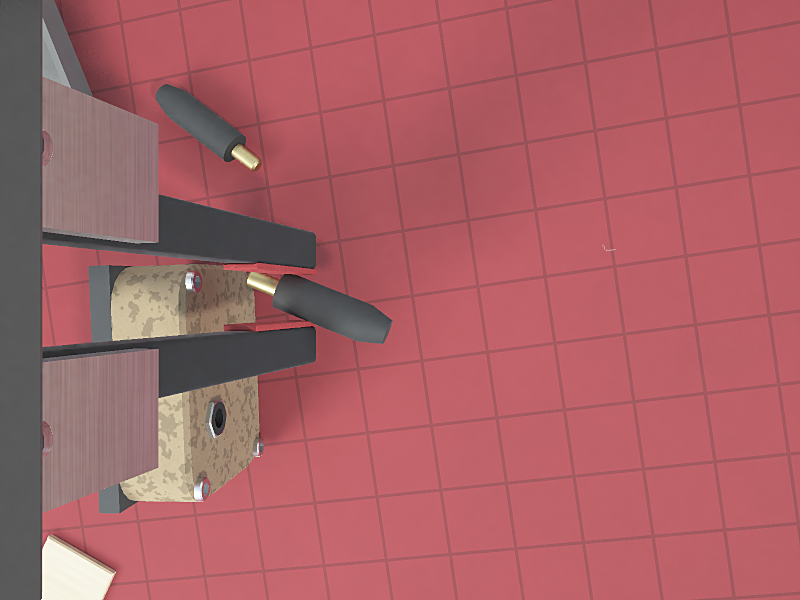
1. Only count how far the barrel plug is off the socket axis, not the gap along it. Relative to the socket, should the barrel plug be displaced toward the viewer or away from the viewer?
Away from the viewer
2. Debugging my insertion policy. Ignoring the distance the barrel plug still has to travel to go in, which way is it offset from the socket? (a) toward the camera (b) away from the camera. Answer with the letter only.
a
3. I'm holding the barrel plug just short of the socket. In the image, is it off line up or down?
up
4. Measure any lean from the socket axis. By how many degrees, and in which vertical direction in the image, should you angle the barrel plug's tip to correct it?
23° down
